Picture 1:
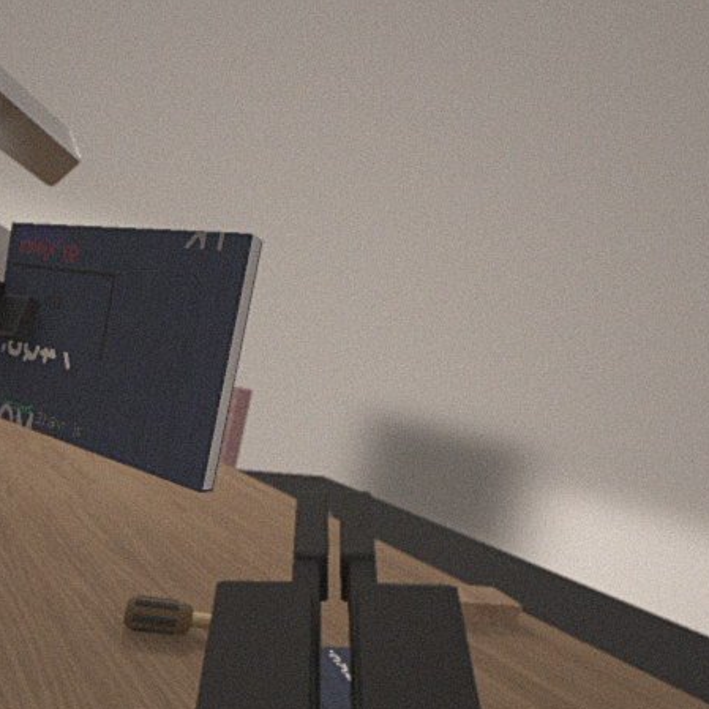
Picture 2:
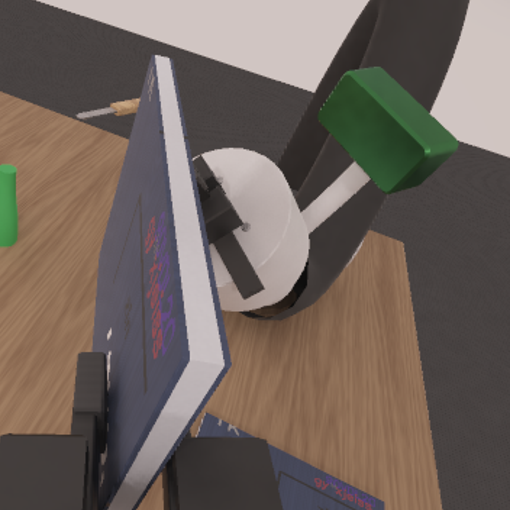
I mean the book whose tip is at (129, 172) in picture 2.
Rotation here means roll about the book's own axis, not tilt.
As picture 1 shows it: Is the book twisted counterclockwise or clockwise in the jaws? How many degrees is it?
Counterclockwise, 15°
